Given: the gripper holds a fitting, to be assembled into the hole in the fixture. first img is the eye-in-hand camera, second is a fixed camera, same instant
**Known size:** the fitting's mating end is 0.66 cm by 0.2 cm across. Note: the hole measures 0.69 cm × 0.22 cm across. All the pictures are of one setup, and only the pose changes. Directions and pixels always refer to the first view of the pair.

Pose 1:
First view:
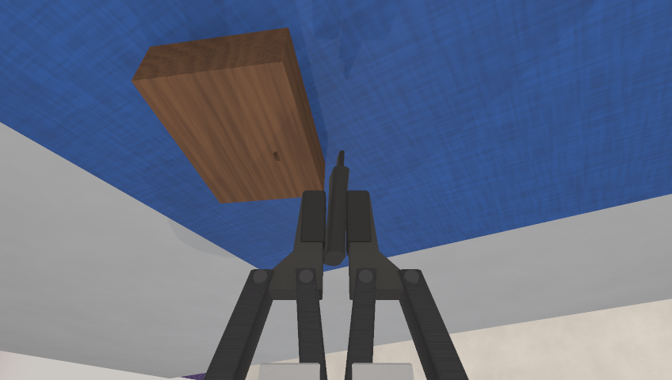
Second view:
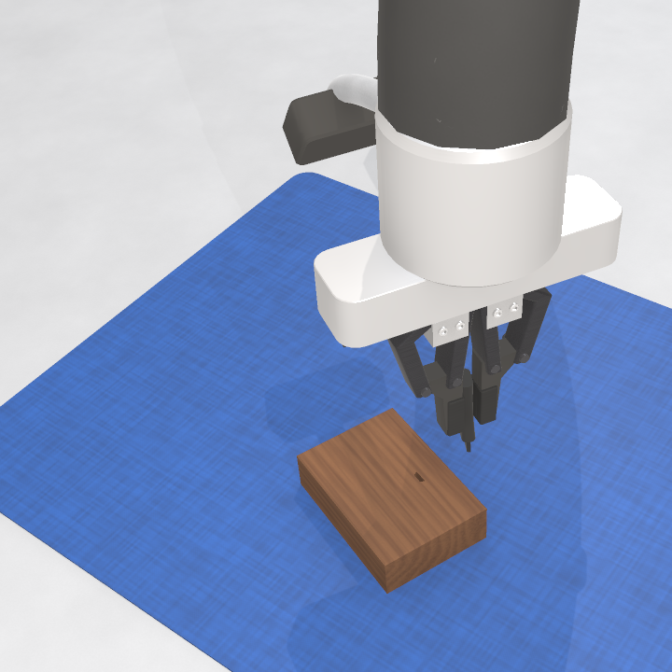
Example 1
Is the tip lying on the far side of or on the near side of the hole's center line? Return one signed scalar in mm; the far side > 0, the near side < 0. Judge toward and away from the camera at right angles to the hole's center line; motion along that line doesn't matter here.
-8

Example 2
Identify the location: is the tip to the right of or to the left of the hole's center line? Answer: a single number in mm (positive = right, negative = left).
28

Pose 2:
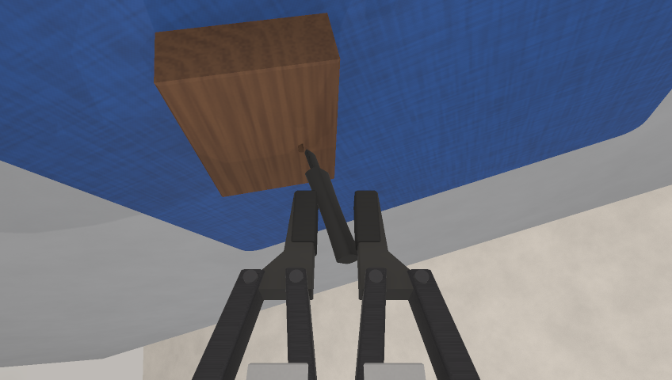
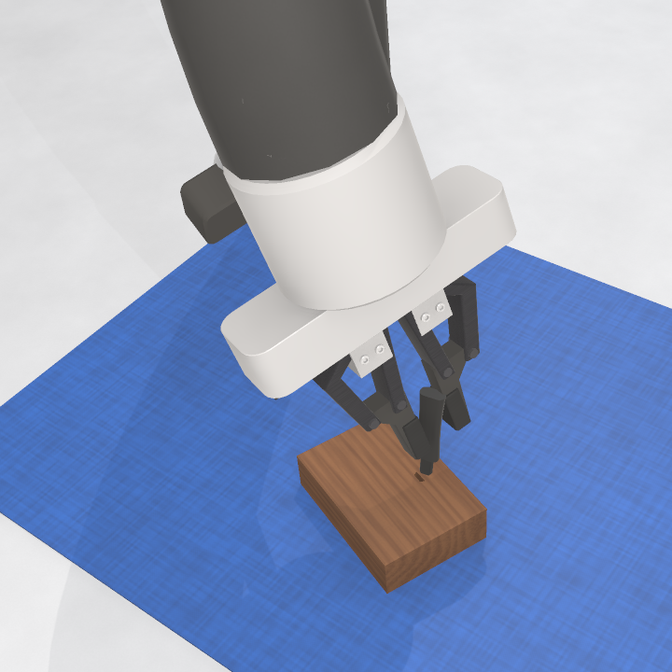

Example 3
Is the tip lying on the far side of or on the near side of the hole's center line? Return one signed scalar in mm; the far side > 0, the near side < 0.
1

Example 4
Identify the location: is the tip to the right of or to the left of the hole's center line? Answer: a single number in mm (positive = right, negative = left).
3

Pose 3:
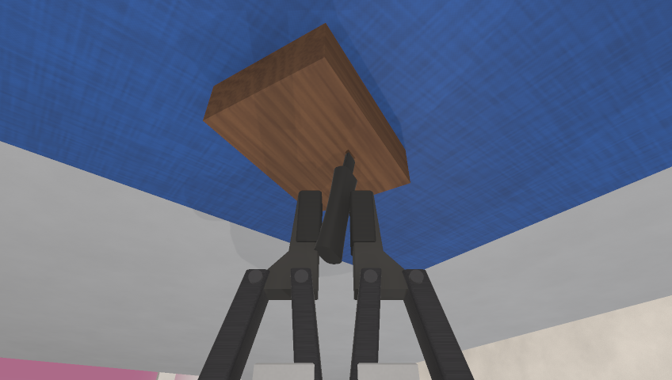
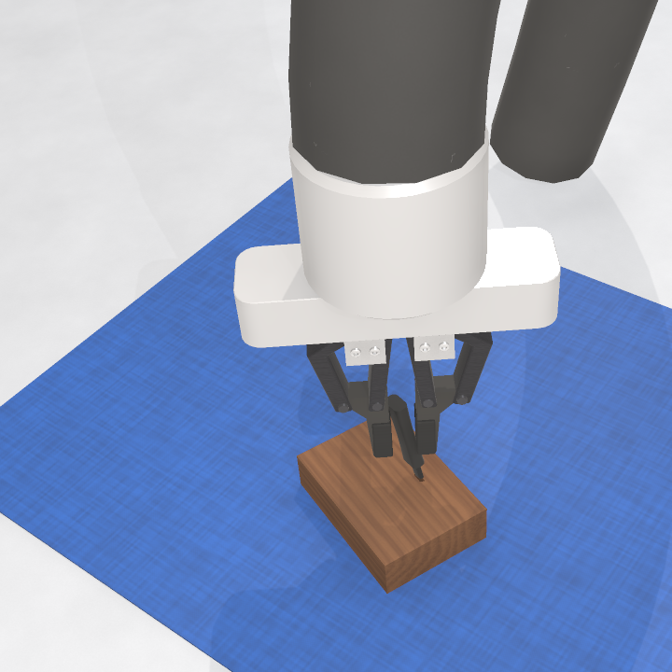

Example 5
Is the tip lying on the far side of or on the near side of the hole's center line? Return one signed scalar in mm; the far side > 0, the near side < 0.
0

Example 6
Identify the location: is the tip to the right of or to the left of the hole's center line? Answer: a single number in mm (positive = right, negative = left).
0

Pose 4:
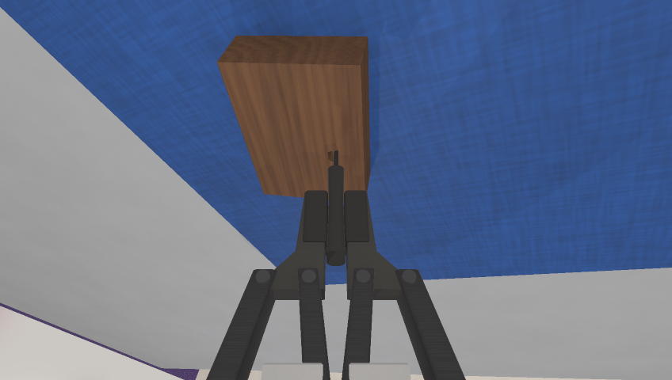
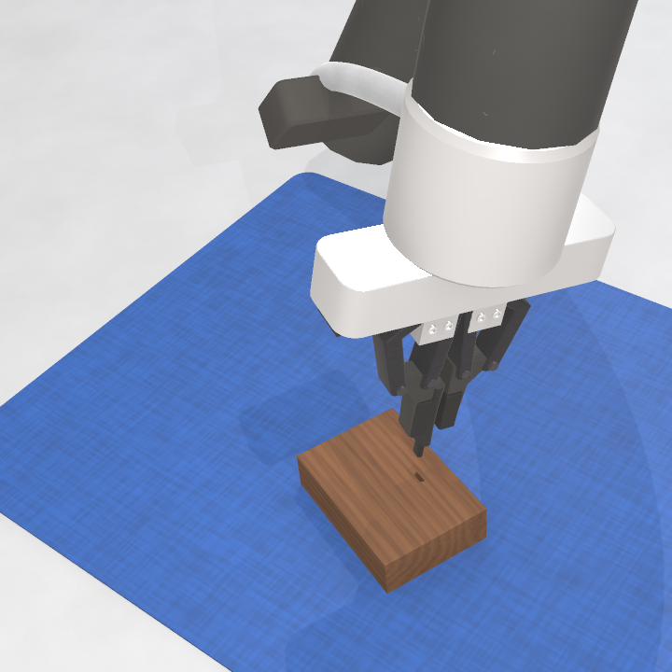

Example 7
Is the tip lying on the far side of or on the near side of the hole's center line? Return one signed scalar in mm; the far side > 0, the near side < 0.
-9

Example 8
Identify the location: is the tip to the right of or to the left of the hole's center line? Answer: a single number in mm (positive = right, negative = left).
2

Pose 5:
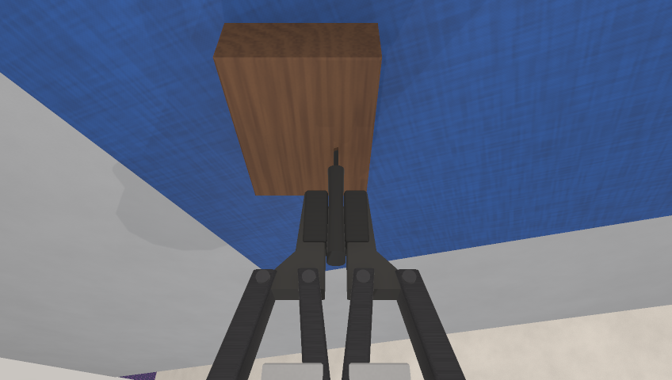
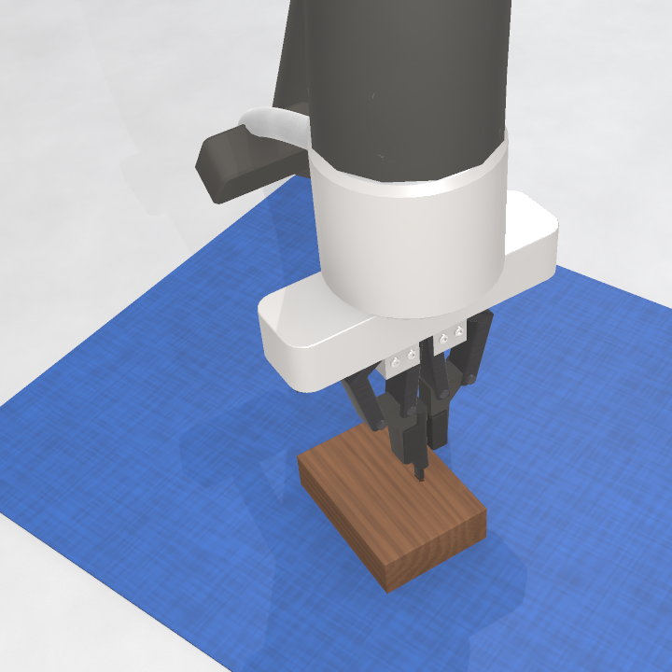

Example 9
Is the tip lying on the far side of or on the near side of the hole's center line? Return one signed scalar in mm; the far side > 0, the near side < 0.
0

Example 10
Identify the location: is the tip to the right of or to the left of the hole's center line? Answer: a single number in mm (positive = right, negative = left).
0
